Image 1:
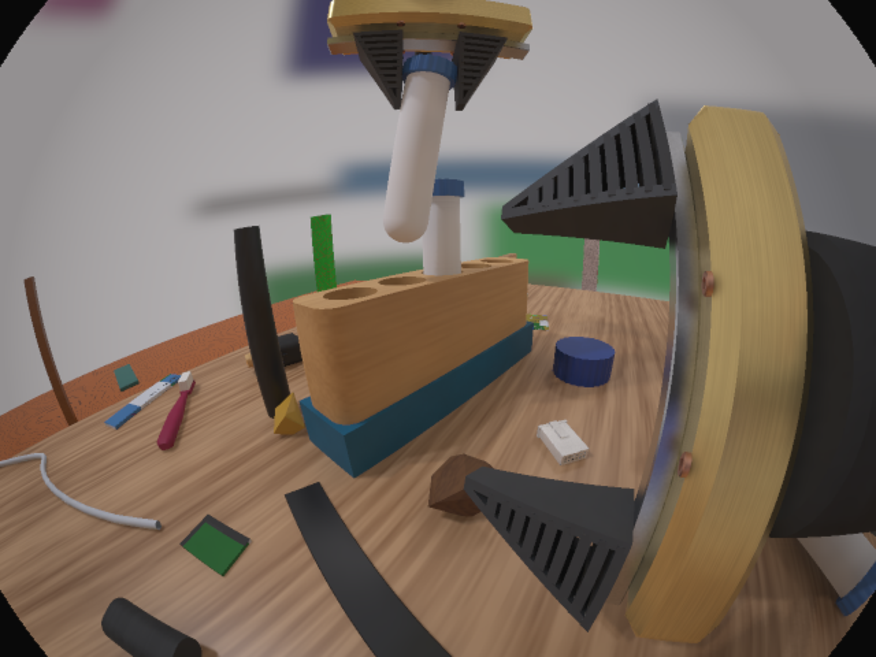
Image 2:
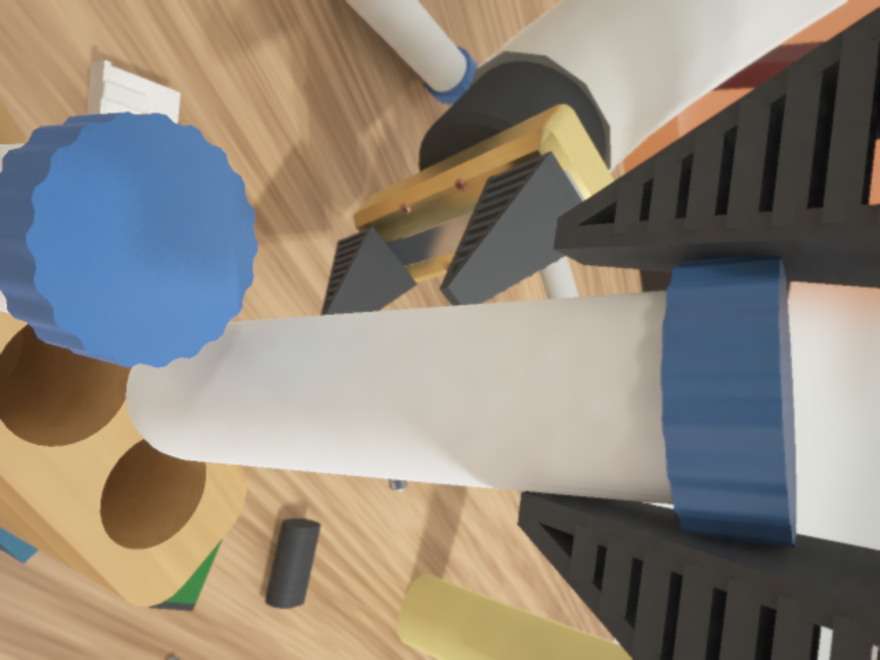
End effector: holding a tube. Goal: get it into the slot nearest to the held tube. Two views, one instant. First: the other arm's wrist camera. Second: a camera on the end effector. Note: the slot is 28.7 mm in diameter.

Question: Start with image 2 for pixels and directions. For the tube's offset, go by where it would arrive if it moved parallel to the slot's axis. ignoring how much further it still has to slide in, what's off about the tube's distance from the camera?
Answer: it's too far

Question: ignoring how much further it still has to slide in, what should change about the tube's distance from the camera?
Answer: make it closer

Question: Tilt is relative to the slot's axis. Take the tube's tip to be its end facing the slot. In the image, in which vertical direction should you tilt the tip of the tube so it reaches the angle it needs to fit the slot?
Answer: Up

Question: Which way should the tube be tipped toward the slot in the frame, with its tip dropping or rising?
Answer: rising
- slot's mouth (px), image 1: (402, 280)
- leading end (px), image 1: (402, 242)
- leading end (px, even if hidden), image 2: (159, 391)
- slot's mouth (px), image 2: (68, 378)
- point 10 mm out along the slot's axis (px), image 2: (95, 387)
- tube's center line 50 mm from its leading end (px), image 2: (361, 393)
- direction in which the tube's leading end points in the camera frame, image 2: [-0.86, 0.04, 0.51]
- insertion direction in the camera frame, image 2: [-0.85, -0.13, 0.51]
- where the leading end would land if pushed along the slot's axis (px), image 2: (93, 372)
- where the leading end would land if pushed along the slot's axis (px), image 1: (404, 282)

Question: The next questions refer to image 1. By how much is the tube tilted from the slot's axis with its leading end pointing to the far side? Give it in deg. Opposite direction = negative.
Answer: 0

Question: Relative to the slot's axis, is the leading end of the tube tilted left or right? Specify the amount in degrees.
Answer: left, 10°
